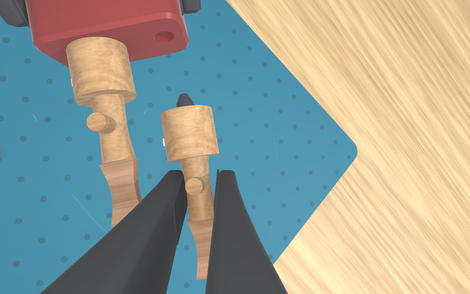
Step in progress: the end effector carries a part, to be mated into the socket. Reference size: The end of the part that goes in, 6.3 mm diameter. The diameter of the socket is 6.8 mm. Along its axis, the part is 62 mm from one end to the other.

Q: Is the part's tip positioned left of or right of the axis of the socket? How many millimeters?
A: Right, 2.3 mm
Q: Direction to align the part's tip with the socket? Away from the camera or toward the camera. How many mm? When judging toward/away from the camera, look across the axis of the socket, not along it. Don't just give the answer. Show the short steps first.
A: Tip at [183, 94], socket at [164, 37]
Gap along the axis ≈ 17.8 mm
Pushed straight in, it lands at [173, 46]
Its miss has a component of 10.5 px away from the camera
Scale that way ≈ 1.44 px/mm
Offset = 10.5 / 1.44 = 7.3 mm
Answer: Toward, 7.3 mm
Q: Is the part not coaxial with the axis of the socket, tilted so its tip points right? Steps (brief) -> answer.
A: Tip at [183, 94]
50 mm back along its center line: [206, 238]
If it were straight, that would be at [214, 236]
The difference has a component of 7.3 px left
At about 2.99 px/mm, that's 7.3 / 2.99 = 2.4 mm
Its back end leans asin(2.4 / 50) = 3° that way, so its tip points right
Answer: Yes
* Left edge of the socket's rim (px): [153, 38]
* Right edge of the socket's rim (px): [174, 35]
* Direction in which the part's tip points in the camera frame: [-0.17, -0.98, 0.06]
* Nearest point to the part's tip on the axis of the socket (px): [175, 89]
